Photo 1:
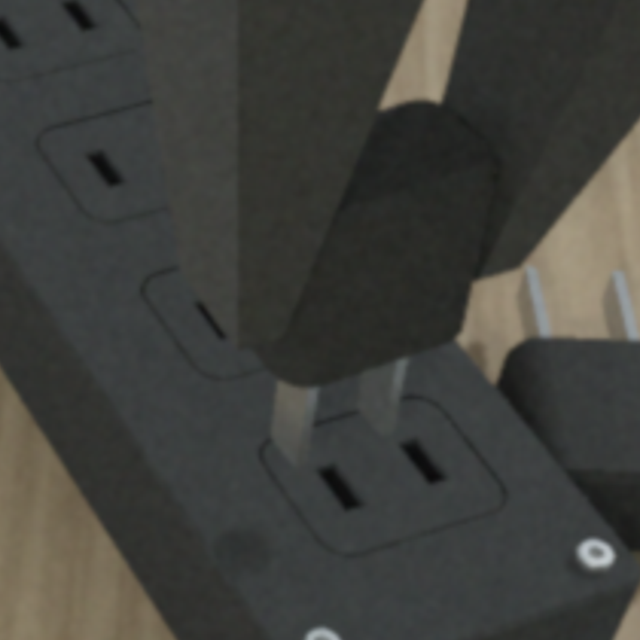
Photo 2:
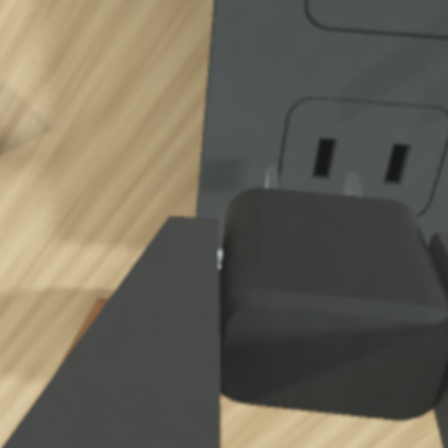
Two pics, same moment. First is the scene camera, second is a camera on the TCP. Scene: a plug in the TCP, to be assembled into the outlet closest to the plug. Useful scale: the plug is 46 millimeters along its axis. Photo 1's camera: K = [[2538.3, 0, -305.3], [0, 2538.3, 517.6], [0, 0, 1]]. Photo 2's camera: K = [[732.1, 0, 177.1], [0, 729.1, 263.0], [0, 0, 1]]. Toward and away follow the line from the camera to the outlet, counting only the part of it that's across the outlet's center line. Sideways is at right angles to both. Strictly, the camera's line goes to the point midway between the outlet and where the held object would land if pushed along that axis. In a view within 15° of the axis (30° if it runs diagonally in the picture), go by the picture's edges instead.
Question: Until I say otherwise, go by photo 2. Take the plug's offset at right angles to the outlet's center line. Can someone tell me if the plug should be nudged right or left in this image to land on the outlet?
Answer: It should be nudged right.

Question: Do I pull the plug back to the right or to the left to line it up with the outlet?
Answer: right

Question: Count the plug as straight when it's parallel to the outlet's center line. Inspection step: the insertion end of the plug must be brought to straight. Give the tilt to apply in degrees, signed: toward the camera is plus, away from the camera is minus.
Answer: 4.9°

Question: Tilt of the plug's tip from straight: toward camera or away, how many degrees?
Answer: Away, 4.9°

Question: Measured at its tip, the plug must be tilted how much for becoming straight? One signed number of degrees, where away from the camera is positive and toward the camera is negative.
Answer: -4.9°

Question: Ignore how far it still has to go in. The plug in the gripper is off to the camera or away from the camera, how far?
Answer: To the camera, 4.0 mm.
